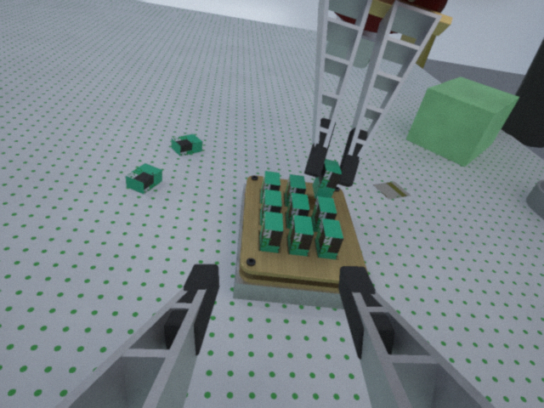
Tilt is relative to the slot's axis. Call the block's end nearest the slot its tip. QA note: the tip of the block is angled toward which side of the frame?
Left
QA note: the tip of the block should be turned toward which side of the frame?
Right
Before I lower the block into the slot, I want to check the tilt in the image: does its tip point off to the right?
No
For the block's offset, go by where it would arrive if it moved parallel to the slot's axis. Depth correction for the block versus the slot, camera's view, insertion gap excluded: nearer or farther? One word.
farther
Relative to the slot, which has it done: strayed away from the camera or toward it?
toward
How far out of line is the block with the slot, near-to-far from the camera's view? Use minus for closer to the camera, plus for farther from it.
-2.3 mm
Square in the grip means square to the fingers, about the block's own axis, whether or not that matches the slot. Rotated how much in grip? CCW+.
+8°
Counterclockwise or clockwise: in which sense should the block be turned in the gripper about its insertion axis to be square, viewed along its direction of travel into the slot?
Clockwise
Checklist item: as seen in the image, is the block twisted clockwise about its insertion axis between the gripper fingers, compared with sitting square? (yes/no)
No
